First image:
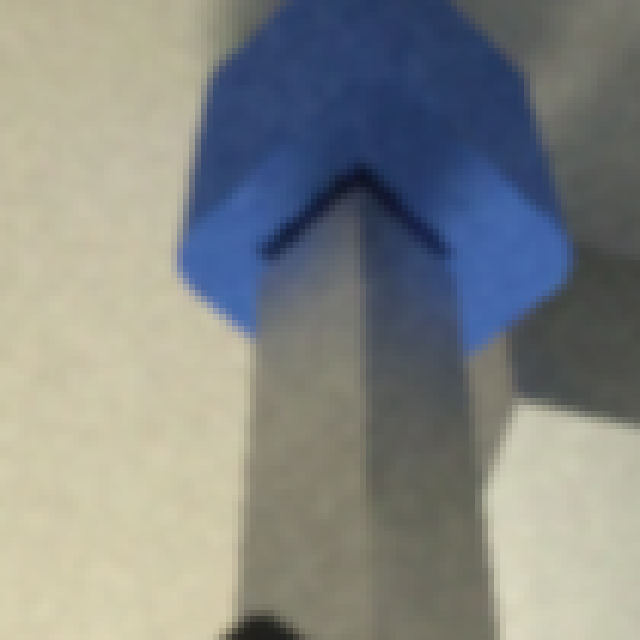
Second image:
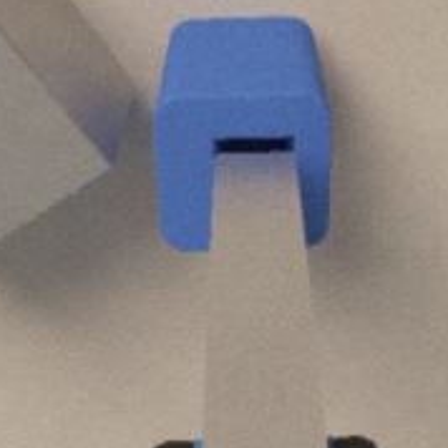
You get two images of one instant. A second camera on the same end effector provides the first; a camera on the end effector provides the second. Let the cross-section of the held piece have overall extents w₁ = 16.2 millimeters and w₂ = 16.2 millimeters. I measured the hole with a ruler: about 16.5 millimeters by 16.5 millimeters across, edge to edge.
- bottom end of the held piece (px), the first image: (357, 274)
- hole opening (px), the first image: (356, 249)
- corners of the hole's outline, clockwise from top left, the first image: (259, 249), (357, 162), (453, 249), (355, 331)
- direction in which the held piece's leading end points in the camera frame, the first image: [-0.03, -0.63, 0.77]
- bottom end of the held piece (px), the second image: (255, 188)
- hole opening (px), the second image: (255, 174)
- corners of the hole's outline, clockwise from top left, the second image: (215, 140), (294, 138), (293, 207), (218, 208)
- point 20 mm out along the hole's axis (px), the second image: (256, 221)
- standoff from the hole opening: 6.2 mm
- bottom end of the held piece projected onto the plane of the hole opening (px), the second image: (255, 174)
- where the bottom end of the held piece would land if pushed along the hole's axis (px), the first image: (356, 249)
